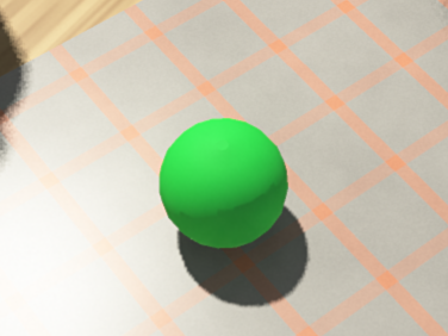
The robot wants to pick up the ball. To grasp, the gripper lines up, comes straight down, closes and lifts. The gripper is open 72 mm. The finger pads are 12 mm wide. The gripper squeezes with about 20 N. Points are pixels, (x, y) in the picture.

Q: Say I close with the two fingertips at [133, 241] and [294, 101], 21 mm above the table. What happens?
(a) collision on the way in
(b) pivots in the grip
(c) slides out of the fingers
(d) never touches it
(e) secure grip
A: e
